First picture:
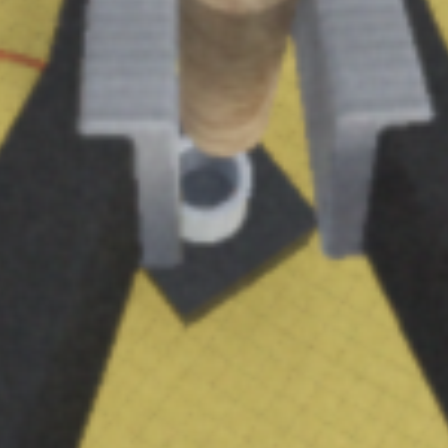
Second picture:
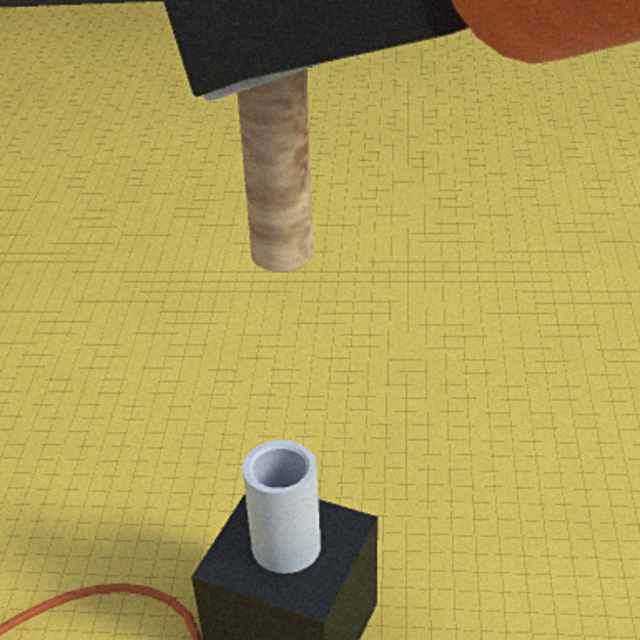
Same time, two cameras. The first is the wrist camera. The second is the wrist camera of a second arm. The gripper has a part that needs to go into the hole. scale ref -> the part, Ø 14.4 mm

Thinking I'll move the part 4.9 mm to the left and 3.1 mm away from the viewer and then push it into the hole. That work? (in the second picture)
Yes. It's already straight, so go ahead.
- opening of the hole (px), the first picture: [204, 175]
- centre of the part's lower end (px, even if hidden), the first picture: [224, 115]
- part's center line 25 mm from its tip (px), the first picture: [229, 70]
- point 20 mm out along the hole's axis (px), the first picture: [204, 155]
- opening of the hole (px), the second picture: [279, 465]
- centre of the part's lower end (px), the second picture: [282, 257]
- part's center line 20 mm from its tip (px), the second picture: [277, 180]
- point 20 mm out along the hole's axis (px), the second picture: [274, 413]
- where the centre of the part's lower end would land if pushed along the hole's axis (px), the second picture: [297, 472]
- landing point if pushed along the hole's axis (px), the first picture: [218, 196]
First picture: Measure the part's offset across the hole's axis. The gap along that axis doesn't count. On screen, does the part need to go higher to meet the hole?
Yes
